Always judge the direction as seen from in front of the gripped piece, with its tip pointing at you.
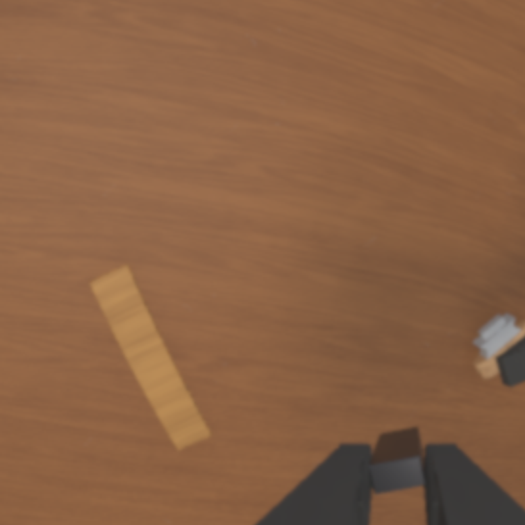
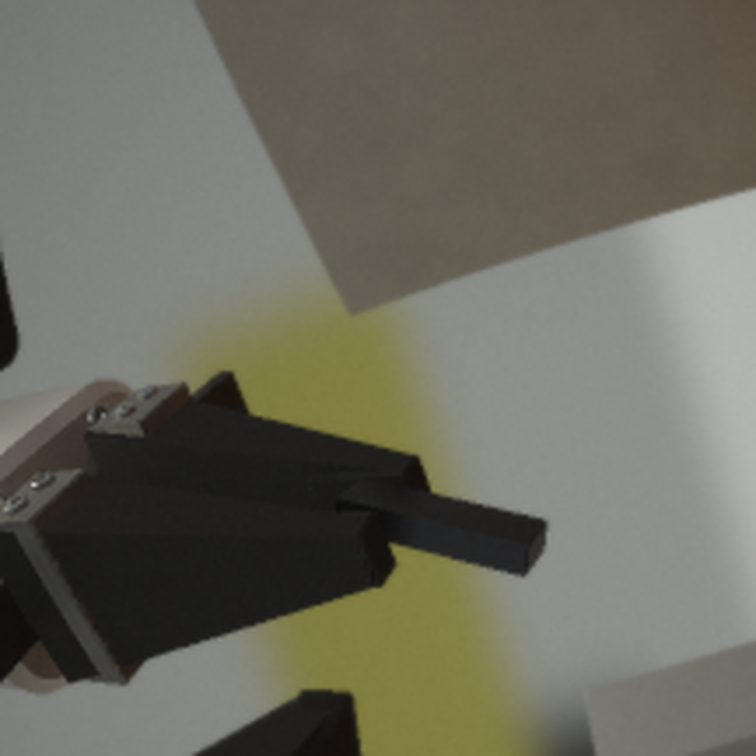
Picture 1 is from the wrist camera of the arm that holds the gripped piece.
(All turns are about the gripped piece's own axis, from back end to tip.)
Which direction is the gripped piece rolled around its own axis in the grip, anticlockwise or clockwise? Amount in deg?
clockwise, 11.9 degrees
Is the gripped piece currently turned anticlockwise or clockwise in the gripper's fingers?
clockwise
